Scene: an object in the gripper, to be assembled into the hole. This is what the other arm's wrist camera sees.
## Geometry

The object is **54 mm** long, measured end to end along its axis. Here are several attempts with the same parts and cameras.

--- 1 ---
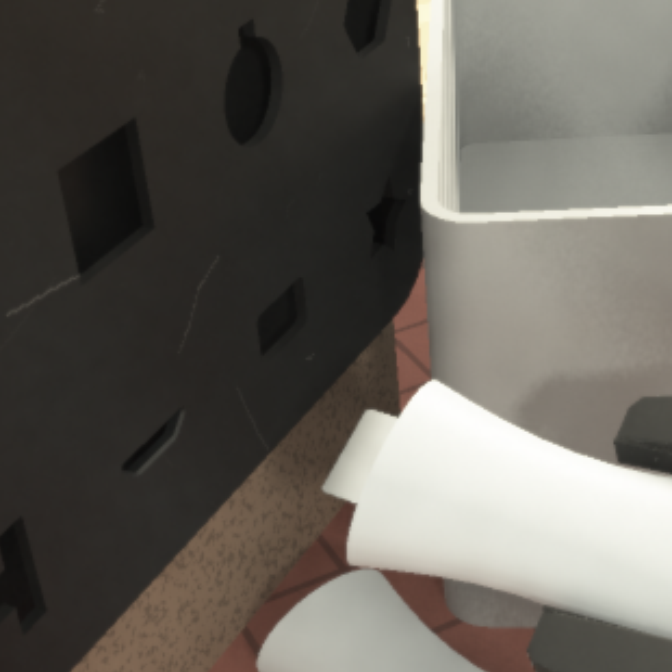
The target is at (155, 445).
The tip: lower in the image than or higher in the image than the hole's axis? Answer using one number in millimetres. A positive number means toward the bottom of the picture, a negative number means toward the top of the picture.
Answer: -6

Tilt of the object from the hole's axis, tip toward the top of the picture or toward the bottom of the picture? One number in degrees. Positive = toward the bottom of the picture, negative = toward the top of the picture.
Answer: -3

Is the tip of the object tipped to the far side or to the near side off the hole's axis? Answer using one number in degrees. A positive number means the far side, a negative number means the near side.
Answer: -4
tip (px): (345, 453)
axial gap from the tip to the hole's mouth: 27 mm

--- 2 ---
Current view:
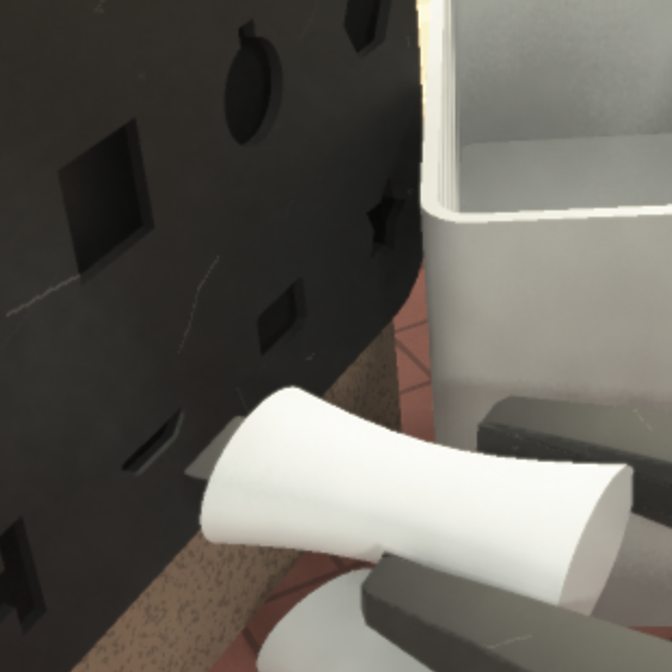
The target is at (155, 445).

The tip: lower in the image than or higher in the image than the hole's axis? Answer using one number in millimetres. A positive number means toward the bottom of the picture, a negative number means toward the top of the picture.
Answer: -1

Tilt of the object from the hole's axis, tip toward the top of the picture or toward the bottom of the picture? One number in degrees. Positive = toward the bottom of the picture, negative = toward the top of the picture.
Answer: 1

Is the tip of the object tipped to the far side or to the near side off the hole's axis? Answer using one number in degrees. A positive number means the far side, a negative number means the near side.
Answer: -1
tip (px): (211, 450)
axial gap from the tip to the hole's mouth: 9 mm

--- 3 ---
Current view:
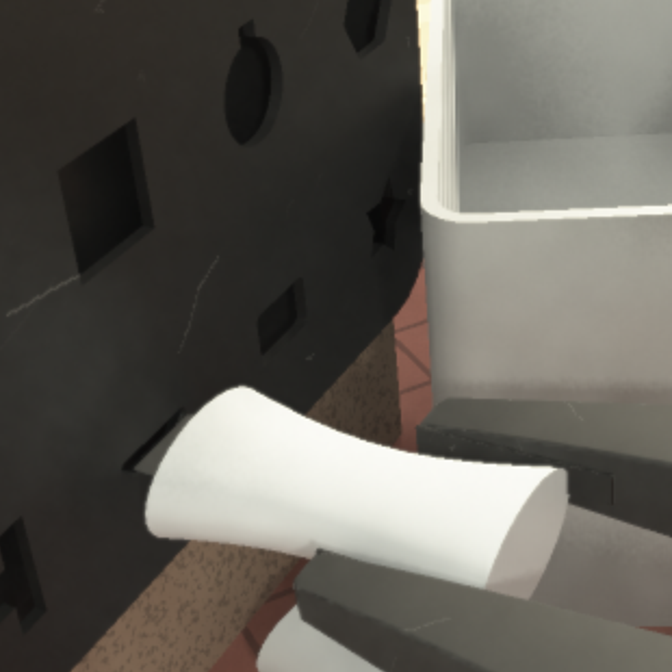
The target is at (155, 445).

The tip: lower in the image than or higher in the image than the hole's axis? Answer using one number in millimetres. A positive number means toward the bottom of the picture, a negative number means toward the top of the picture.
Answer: 0

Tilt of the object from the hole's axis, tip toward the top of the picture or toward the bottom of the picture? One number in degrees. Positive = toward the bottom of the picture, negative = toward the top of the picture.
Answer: 0

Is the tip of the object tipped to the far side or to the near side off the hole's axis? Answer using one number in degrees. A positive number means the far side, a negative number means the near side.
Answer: 0
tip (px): (162, 447)
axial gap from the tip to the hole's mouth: 1 mm

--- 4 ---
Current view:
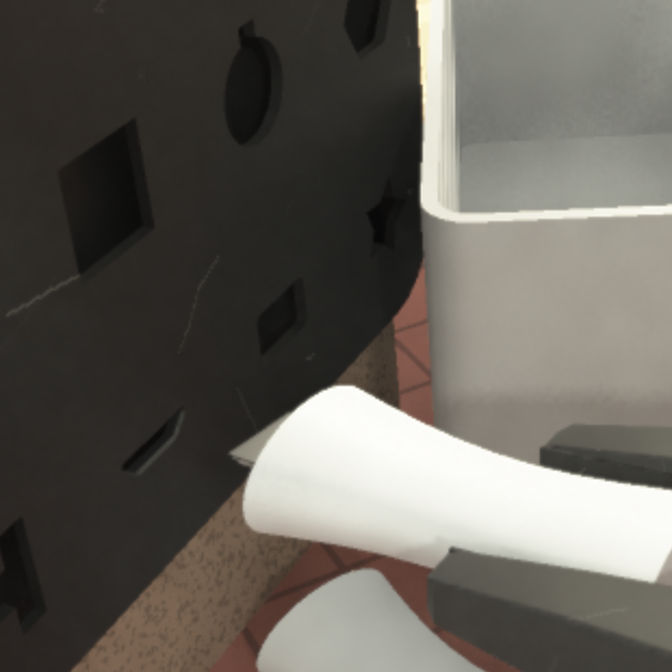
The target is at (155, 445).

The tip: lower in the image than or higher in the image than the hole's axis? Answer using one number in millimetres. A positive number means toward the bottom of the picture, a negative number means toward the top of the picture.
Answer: -4

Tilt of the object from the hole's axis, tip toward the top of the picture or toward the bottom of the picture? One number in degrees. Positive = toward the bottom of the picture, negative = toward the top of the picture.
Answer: -3

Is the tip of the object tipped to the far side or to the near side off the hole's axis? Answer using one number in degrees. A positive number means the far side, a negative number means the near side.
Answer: 1
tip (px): (259, 440)
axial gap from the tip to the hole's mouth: 22 mm

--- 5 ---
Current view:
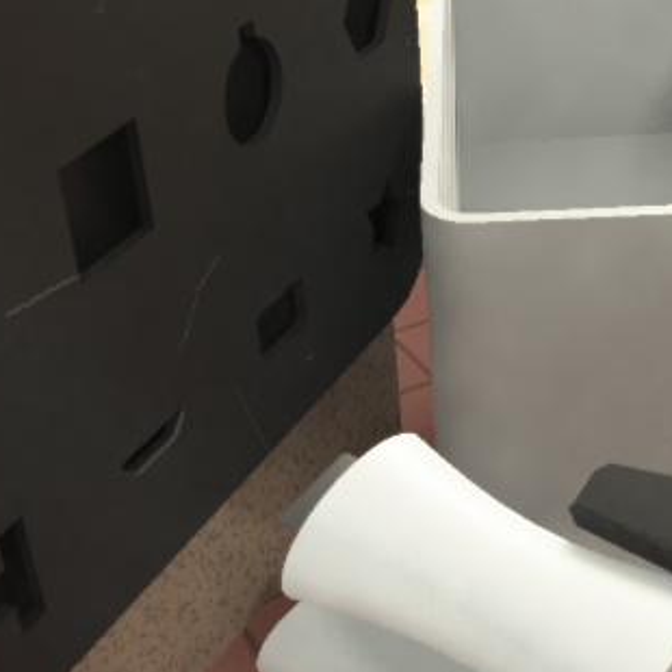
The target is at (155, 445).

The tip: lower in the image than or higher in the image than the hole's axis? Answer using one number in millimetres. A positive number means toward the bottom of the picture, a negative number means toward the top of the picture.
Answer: 0

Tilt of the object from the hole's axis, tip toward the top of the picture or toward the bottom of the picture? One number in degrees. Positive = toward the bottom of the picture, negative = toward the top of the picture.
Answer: -10

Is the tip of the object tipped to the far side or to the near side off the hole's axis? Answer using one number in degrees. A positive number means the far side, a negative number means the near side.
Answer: 7
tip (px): (312, 491)
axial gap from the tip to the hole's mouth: 25 mm

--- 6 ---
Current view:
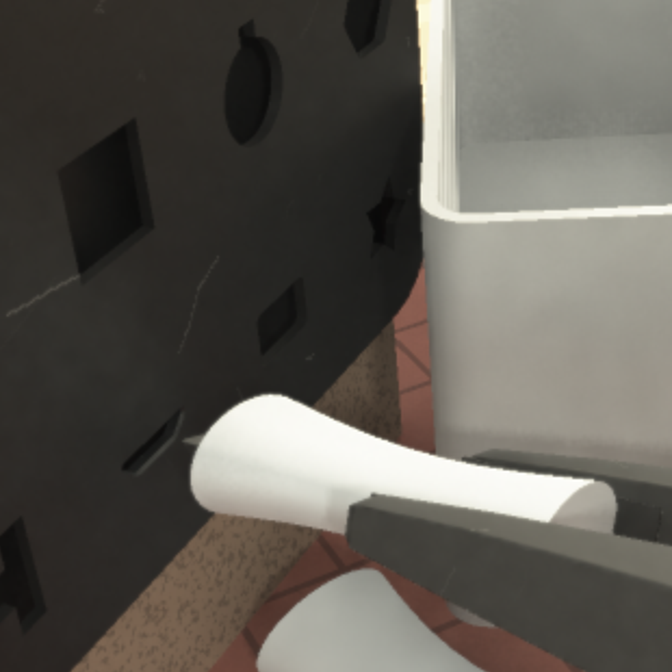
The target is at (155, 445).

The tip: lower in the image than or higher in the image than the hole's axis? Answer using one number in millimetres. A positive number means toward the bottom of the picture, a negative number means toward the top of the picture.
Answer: -3

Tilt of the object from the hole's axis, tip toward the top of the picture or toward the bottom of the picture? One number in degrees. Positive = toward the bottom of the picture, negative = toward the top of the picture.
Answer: -1

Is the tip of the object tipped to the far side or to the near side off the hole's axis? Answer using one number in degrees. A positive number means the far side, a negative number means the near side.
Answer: 2
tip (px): (209, 440)
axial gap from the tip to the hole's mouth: 7 mm

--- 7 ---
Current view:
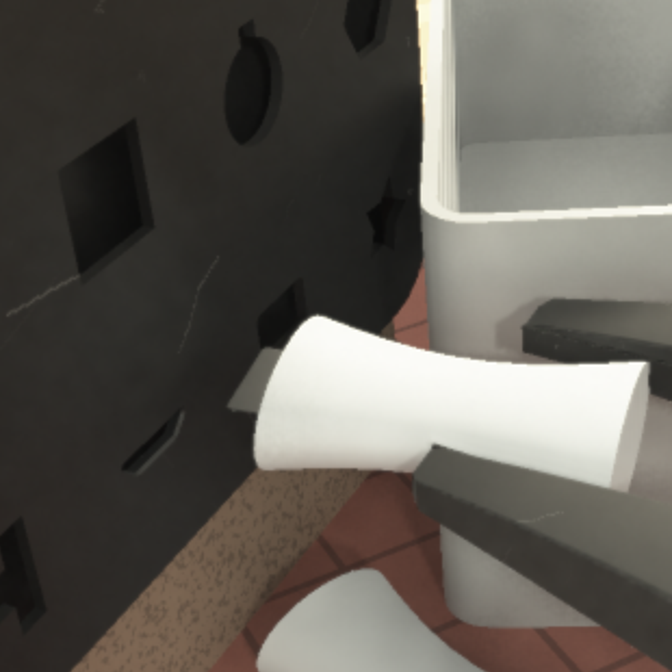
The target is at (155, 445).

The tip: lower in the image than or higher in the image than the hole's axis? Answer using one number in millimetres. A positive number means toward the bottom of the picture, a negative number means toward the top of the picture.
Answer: -12

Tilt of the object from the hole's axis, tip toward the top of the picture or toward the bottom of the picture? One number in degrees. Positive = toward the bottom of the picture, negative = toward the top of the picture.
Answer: 5

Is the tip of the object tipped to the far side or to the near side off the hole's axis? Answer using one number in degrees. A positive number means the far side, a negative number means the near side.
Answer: -7
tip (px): (246, 383)
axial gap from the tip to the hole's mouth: 7 mm
